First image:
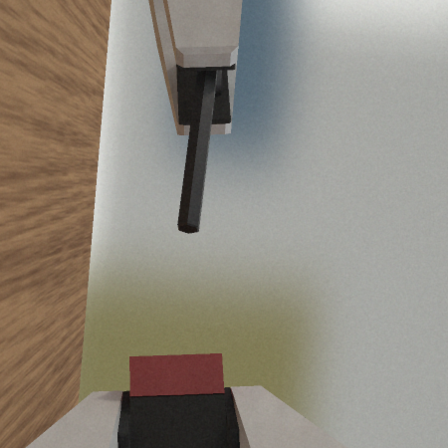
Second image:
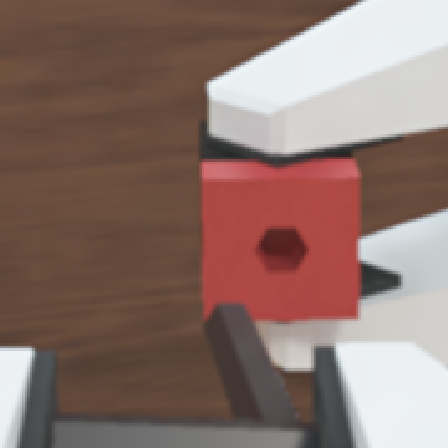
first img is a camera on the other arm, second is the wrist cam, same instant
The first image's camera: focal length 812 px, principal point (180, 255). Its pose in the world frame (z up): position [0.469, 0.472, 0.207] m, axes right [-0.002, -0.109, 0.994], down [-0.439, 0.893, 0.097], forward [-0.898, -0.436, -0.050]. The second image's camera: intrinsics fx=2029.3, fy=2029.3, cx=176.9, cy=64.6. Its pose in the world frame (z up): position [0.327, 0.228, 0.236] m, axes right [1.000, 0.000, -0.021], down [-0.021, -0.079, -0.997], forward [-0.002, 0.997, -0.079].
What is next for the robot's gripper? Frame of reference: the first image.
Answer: Swing the held Allen key's back end 9° to the left and 3° away from the viewer, pivoting on its tip. Turn it 4° anticlockwise, as seen from its back end. Move the held Allen key 3.1 mm to the left and 6.1 mm toward the viewer. Then slide it straight in.
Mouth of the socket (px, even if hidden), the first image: (176, 370)
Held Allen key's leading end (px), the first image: (188, 229)
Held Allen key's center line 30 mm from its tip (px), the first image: (204, 98)
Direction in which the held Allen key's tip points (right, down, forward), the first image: [-0.12, 0.92, -0.38]
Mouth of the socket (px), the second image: (281, 250)
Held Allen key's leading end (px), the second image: (229, 325)
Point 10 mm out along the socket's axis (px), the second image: (287, 282)
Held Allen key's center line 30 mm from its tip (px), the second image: (263, 410)
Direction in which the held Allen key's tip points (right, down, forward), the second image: [-0.06, -0.07, 1.00]
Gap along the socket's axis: 30.1 mm
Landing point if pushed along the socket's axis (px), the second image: (220, 220)
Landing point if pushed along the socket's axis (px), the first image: (194, 380)
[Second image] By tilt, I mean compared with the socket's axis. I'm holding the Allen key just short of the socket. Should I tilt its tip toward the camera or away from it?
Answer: Toward the camera.
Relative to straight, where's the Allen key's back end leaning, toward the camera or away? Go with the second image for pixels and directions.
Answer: It's leaning toward the camera.
